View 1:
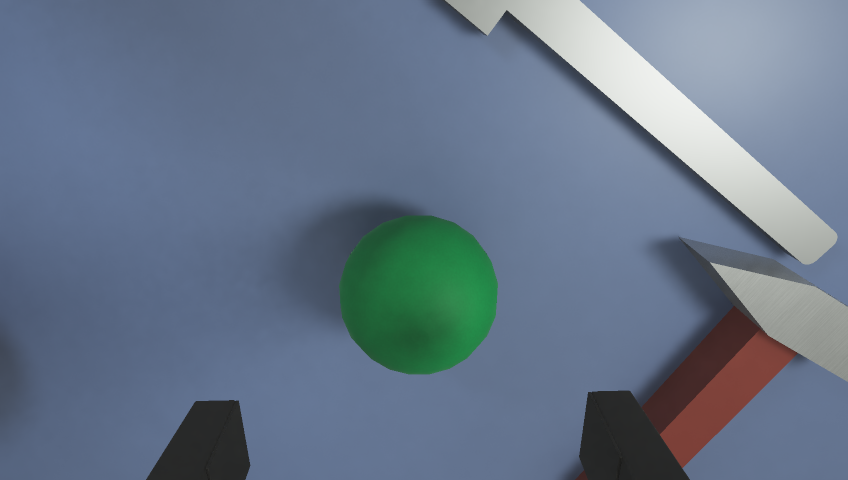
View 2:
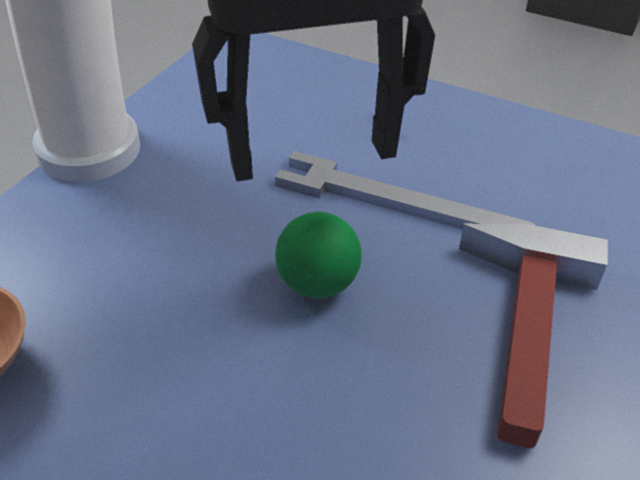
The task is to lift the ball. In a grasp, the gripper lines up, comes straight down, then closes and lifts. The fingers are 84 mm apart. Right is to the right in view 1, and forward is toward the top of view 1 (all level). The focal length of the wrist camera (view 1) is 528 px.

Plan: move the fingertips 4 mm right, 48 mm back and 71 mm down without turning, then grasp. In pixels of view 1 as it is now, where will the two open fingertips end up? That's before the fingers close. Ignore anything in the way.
(320, 398) and (526, 393)

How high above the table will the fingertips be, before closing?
41 mm

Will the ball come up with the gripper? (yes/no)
no
